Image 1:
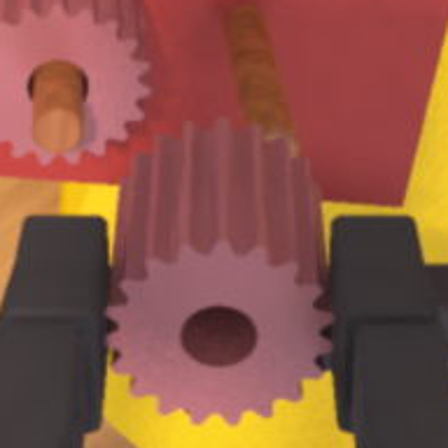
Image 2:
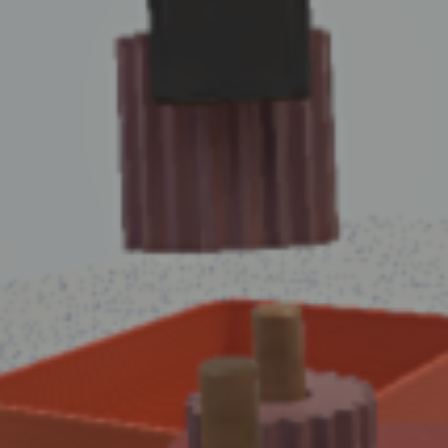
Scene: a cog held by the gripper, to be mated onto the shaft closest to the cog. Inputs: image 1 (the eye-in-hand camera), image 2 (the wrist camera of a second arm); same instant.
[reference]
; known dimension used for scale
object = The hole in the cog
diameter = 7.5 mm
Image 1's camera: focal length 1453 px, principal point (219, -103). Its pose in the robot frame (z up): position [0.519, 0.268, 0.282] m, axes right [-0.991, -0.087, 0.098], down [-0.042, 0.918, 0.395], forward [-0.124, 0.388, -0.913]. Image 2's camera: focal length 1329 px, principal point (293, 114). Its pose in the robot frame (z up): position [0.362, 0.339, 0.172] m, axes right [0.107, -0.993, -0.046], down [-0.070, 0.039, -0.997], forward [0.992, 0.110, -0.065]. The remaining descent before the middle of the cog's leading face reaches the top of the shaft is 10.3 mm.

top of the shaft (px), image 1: (275, 151)
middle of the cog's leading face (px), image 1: (218, 204)
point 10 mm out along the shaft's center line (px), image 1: (287, 201)
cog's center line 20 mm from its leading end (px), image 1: (218, 325)
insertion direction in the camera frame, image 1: [-0.10, -0.39, 0.91]
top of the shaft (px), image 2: (227, 362)
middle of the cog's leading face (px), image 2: (231, 245)
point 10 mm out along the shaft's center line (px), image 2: (222, 261)
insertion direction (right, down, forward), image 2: [0.05, 1.00, 0.06]
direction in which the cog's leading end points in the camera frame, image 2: [0.04, 1.00, -0.03]
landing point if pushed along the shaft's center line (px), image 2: (236, 343)
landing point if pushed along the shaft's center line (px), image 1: (210, 152)
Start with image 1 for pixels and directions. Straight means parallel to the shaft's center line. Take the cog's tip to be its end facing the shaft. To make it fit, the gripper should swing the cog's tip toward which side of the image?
Left
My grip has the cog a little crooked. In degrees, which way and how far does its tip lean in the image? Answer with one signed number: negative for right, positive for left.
-5°
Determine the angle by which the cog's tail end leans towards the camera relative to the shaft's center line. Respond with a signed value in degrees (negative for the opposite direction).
1
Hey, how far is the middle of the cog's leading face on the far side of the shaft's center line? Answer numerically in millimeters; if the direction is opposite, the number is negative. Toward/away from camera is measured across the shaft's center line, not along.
-1.7
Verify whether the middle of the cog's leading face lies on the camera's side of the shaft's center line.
yes
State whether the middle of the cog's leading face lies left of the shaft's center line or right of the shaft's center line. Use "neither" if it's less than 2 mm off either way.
left
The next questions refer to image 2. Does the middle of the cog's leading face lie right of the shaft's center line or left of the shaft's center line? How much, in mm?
right, 1.0 mm
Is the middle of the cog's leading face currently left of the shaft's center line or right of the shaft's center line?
right
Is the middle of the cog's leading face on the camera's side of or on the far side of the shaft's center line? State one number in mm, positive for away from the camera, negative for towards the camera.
7.5
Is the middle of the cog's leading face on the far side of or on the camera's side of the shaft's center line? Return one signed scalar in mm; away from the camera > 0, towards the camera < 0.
7.5
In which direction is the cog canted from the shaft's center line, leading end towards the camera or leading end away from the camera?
towards
